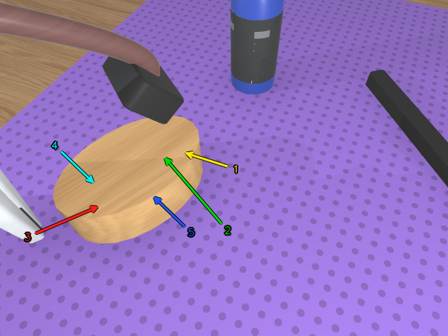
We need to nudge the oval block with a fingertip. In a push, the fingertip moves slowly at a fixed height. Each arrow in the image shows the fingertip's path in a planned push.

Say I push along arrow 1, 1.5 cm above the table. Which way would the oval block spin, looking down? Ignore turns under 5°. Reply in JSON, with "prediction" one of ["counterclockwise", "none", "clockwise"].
{"prediction": "counterclockwise"}
